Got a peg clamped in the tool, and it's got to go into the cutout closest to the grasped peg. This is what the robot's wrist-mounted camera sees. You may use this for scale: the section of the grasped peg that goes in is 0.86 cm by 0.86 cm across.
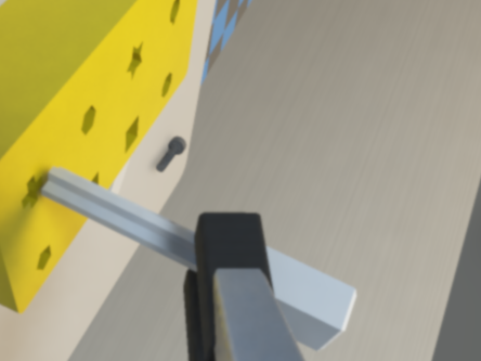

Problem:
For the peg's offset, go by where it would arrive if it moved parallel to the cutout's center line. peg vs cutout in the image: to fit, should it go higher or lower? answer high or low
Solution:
low
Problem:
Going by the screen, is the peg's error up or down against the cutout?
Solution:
The error is up on the screen.
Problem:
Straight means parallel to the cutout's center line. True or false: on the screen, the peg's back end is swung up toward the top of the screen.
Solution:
False
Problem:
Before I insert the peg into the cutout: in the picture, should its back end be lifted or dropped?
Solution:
Lifted
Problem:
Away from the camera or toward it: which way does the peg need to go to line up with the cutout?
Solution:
toward
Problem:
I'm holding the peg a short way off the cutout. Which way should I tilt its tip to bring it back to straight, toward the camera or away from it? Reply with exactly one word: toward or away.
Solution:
away
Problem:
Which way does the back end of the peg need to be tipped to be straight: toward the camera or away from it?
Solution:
The back end needs to be tipped toward the camera.
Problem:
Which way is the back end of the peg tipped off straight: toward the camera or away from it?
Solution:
The back end is tipped away from the camera.
